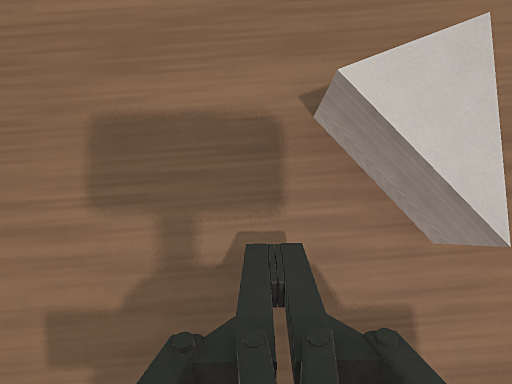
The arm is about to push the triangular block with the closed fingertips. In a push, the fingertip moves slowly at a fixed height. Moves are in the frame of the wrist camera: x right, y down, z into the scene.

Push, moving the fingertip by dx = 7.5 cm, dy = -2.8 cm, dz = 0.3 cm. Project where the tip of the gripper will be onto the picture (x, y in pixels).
(493, 170)

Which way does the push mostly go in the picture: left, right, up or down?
right

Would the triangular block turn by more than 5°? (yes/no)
yes
